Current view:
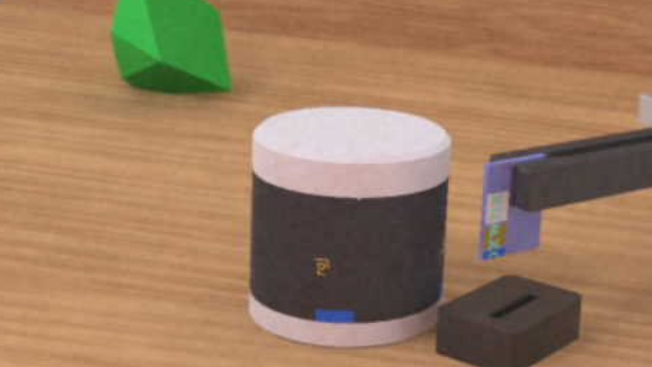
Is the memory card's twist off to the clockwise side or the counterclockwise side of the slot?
clockwise
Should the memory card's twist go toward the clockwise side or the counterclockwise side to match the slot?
counterclockwise
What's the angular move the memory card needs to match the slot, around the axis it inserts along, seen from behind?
16.7 degrees counterclockwise
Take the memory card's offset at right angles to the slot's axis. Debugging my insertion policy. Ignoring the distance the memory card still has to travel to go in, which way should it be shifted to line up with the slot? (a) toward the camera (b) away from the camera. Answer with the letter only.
a
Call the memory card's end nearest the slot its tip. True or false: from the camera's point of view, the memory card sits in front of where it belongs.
False
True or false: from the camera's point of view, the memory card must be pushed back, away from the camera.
False
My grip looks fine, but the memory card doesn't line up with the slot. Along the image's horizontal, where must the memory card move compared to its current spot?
To the right of it.
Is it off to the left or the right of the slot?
left
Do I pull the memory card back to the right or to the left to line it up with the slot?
right
